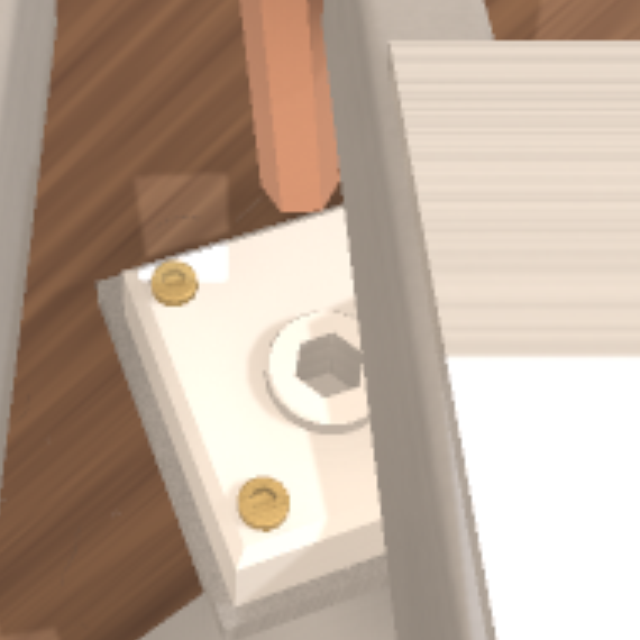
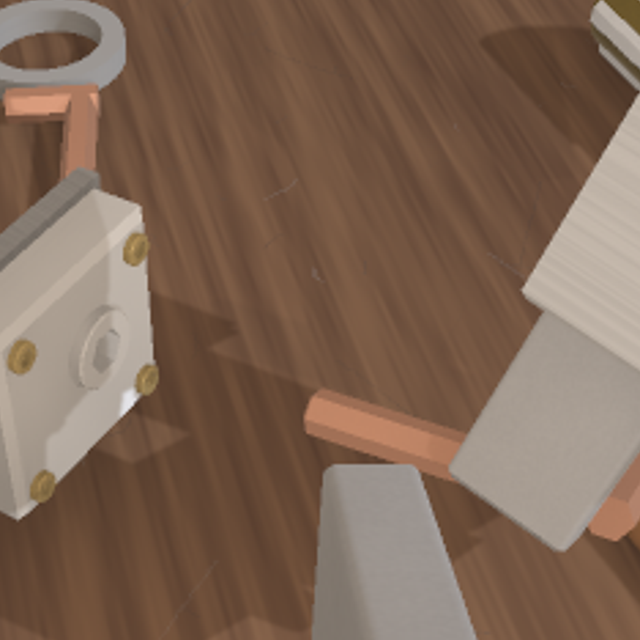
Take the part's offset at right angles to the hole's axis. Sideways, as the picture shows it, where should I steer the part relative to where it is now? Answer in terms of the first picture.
Further right
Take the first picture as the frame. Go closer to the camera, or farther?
Farther.
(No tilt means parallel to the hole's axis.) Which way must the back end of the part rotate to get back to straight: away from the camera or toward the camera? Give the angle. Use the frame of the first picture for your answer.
Away from the camera, 2°
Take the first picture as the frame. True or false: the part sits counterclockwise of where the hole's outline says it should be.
False.
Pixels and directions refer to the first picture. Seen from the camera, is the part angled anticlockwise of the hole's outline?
No
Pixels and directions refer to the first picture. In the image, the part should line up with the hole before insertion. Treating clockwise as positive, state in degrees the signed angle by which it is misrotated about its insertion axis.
+20°
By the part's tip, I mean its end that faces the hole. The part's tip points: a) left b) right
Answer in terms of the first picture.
b
